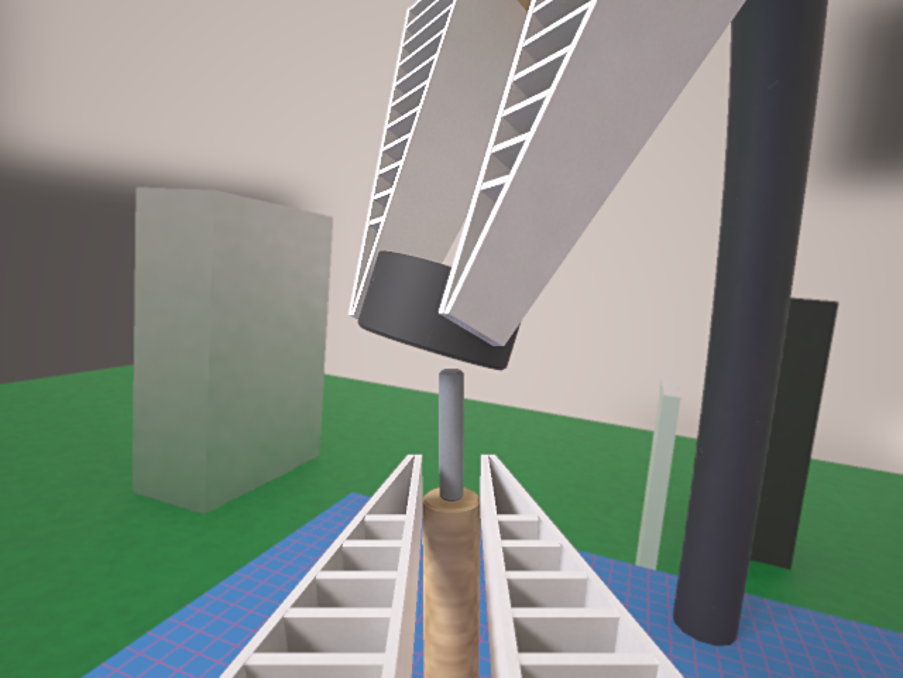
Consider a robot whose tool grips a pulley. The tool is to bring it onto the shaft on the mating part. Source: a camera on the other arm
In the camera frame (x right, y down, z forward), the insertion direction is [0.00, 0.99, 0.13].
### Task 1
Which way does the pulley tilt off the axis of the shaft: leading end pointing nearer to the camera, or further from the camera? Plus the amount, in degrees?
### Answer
6 deg nearer
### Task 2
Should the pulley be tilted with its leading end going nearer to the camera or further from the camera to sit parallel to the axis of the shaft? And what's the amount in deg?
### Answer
6 deg further
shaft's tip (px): (451, 370)
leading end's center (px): (431, 348)
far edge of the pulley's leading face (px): (430, 344)
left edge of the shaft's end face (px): (441, 370)
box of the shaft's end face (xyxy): [441, 368, 461, 372]
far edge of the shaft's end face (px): (451, 368)
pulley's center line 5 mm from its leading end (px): (438, 326)
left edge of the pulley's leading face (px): (357, 325)
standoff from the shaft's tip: 5 mm
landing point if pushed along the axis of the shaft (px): (431, 371)
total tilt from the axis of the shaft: 18 deg
